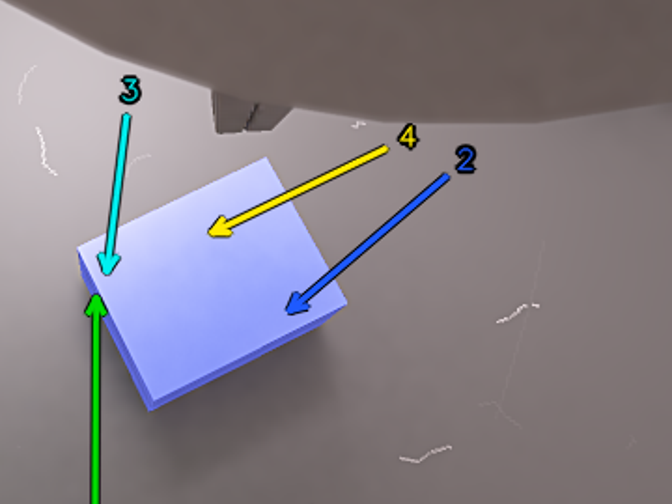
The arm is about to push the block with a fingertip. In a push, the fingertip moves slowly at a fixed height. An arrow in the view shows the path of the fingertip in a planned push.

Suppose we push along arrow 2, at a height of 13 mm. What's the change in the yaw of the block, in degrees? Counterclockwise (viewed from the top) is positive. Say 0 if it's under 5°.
-21
